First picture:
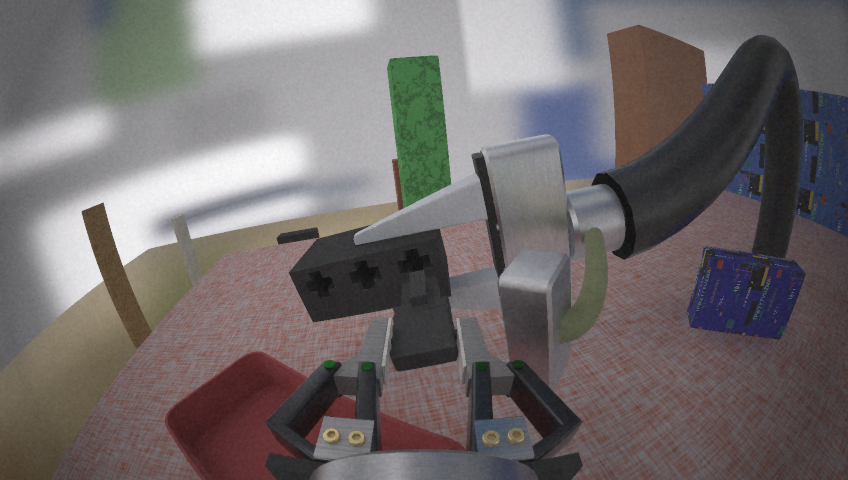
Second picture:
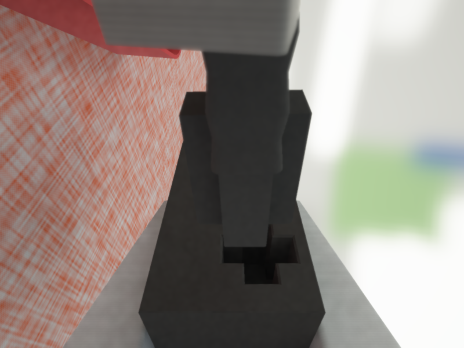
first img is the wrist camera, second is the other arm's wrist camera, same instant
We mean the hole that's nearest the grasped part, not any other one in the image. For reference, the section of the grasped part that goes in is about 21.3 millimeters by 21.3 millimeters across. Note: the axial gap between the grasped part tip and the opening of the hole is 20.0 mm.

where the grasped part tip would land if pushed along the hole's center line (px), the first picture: (421, 269)
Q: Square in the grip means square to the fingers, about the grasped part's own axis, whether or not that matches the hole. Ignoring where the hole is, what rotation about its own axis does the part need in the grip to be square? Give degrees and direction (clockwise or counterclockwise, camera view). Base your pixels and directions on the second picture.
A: 13.9° clockwise
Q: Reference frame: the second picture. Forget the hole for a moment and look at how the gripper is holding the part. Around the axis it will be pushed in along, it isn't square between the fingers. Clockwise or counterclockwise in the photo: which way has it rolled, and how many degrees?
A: counterclockwise, 13.9 degrees
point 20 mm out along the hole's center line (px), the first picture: (413, 279)
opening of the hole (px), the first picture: (414, 264)
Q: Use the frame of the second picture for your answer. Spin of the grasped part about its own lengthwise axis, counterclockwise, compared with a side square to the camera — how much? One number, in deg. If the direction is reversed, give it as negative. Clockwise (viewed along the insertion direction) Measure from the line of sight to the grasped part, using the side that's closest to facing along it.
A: 1.3
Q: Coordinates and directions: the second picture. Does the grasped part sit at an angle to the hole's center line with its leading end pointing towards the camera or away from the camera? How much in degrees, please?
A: 2.6° away
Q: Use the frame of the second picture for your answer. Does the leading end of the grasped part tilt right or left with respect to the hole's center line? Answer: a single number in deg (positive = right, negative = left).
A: 1.2
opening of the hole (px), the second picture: (258, 248)
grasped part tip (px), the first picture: (421, 285)
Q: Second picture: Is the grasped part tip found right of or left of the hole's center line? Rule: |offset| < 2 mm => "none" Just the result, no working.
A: left
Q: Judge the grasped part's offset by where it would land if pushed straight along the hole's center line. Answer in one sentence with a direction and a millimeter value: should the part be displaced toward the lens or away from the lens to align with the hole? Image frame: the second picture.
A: It should be displaced 4.1 mm away from the lens.
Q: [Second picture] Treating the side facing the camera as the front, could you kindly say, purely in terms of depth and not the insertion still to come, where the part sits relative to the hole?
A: In front of it
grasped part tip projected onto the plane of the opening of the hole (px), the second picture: (242, 258)
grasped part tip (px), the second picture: (244, 210)
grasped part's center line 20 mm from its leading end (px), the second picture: (244, 141)
